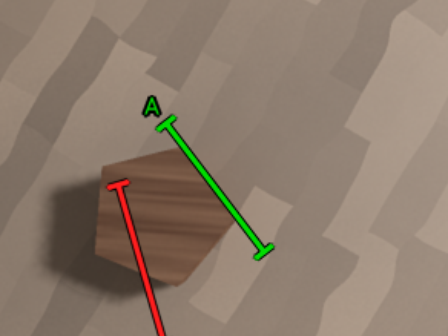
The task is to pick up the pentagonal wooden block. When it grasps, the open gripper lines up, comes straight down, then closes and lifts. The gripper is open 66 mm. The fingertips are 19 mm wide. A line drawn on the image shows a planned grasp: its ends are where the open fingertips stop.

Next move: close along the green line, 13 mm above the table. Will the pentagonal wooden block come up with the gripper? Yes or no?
Yes
